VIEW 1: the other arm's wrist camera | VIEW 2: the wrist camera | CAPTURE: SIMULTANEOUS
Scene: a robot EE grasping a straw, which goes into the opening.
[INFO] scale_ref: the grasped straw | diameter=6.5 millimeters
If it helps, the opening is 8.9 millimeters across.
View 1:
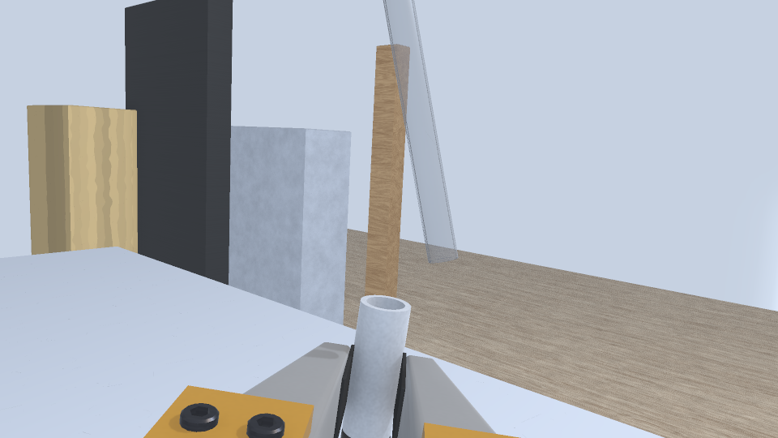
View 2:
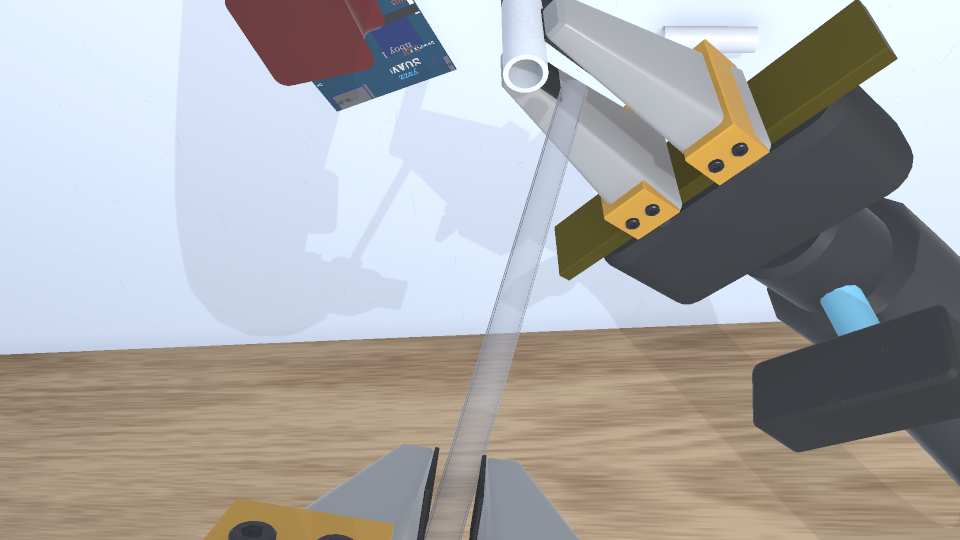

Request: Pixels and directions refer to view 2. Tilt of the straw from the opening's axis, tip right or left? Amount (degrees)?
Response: 17.4° right
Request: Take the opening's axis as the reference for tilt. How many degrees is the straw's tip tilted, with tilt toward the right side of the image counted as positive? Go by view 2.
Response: 17.4°
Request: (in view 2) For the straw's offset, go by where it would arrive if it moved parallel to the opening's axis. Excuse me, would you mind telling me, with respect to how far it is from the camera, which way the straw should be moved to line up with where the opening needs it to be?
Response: Farther from the camera
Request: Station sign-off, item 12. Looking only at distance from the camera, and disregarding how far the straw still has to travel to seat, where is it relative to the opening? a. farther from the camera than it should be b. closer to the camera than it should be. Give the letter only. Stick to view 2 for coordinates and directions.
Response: b
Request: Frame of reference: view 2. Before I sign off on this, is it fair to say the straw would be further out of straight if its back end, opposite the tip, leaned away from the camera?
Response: Yes
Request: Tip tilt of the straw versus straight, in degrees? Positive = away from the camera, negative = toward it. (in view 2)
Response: -8.6°
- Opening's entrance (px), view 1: (385, 303)
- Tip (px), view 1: (443, 259)
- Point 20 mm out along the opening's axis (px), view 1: (398, 216)
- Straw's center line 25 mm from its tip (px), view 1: (423, 144)
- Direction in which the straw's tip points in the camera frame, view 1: [0.17, 0.98, 0.04]
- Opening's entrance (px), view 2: (525, 74)
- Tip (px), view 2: (574, 89)
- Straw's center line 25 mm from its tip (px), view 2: (550, 172)
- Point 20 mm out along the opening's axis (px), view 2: (528, 124)
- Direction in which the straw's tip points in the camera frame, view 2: [0.28, -0.85, 0.44]
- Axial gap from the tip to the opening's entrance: 13.0 mm
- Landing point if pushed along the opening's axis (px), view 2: (570, 57)
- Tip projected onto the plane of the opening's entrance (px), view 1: (433, 317)
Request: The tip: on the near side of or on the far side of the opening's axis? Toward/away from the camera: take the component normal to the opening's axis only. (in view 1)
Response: Near side
